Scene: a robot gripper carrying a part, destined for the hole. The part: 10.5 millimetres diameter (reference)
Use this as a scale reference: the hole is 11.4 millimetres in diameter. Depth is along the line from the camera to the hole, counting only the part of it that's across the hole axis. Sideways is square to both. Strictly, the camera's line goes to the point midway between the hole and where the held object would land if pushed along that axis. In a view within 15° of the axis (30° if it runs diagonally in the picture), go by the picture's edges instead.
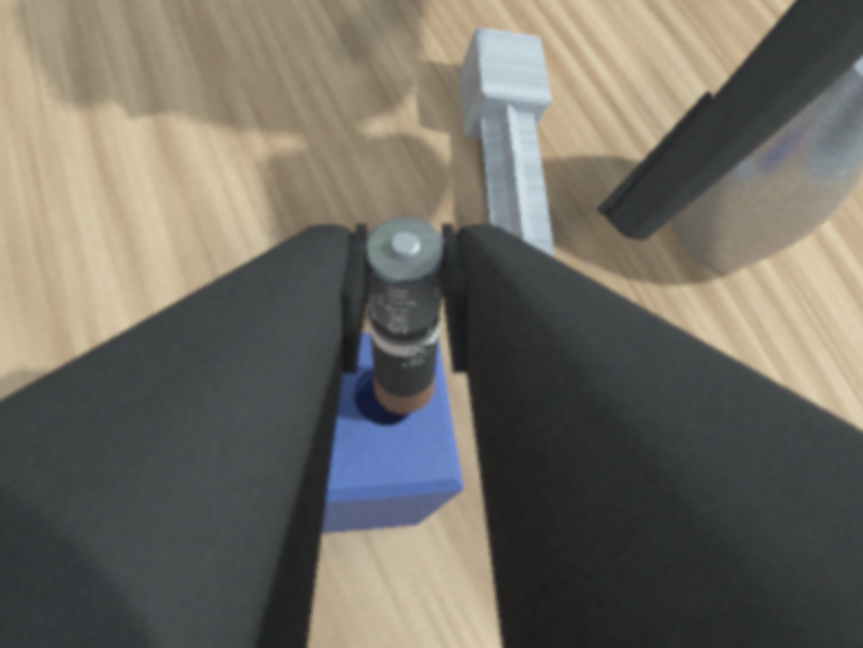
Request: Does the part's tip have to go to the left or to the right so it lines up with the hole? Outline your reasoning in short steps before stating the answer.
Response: Leading end at (404, 386), hole at (384, 396)
Gap along the axis ≈ 5.2 mm
Pushed straight in, it lands at (398, 396)
Its miss has a component of 12.3 px to the right
Scale that way ≈ 5.54 px/mm
Offset = 12.3 / 5.54 = 2.2 mm
So: left
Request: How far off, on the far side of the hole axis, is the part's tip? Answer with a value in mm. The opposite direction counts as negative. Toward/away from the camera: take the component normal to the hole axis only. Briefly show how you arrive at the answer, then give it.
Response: Leading end at (404, 386), hole at (384, 396)
Gap along the axis ≈ 5.2 mm
Pushed straight in, it lands at (398, 396)
Its miss has a component of 7.1 px further from the camera
Scale that way ≈ 5.1 px/mm
Offset = 7.1 / 5.1 = 1.4 mm
So: +1.4
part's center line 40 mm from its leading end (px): (404, 265)
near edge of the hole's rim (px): (369, 421)
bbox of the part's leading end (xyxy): [375, 361, 433, 413]
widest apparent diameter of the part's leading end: 58 px
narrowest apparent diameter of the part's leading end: 52 px
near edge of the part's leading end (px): (391, 410)
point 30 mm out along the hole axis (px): (421, 330)
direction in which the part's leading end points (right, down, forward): [0.00, 0.63, 0.77]
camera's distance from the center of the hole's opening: 14.4 cm
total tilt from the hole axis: 12 degrees
